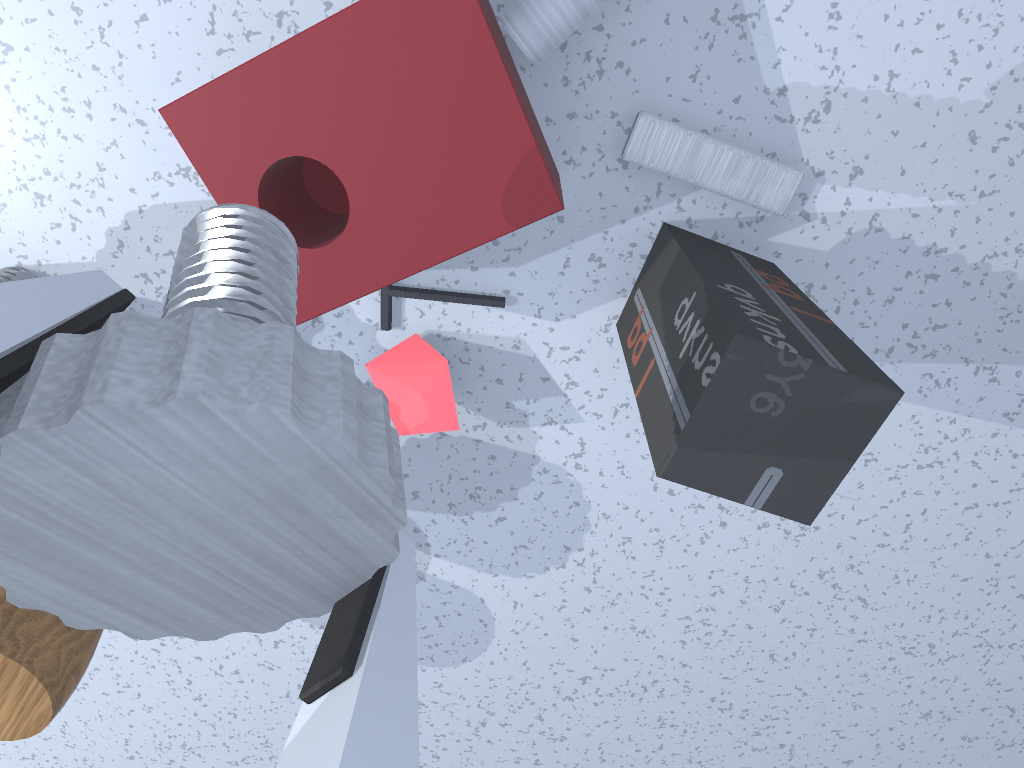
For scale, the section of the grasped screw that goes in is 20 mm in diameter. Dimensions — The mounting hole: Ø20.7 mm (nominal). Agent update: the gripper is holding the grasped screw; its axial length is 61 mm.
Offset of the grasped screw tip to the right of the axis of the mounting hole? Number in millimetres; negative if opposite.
0.0

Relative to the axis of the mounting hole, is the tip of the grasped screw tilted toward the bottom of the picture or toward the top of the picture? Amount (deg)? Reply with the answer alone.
up, 17 degrees

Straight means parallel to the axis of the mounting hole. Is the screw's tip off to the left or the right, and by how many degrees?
The left, 13°
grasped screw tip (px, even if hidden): (242, 250)
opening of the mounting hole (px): (303, 203)
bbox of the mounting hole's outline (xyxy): [257, 156, 349, 248]
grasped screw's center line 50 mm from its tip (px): (210, 470)
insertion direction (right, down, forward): [0.03, -0.46, 0.89]
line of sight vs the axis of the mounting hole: 22 degrees
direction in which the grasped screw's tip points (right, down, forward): [-0.19, -0.70, 0.69]
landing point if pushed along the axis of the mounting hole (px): (303, 203)
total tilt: 22 degrees
